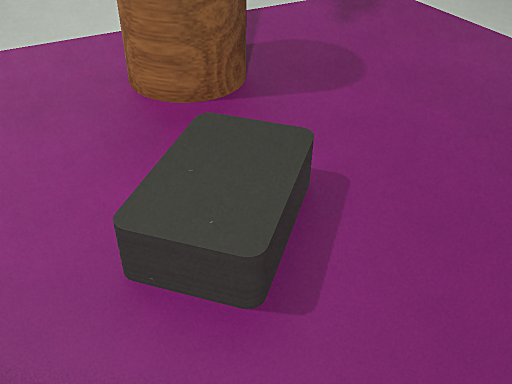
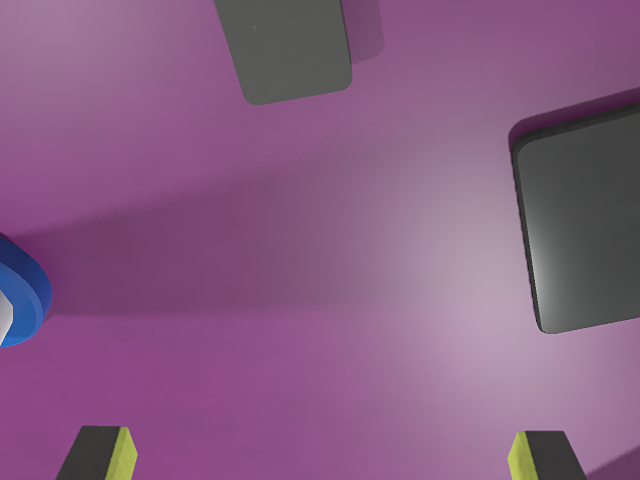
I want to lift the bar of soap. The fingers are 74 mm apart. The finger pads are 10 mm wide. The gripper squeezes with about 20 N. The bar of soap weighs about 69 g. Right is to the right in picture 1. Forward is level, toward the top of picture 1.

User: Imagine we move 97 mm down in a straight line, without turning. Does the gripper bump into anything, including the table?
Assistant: No.
